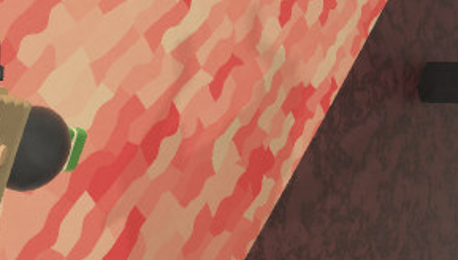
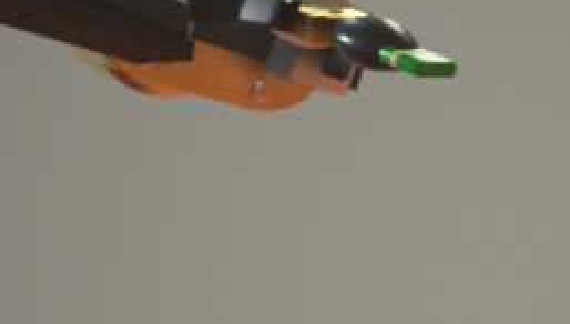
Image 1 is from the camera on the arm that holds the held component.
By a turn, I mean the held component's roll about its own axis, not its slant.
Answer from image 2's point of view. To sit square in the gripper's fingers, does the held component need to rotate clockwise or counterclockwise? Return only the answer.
Clockwise
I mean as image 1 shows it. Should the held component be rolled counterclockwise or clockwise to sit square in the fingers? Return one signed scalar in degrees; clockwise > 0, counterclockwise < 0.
-17
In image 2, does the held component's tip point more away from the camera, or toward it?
Toward
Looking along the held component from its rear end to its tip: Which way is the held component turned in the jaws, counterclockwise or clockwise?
Clockwise
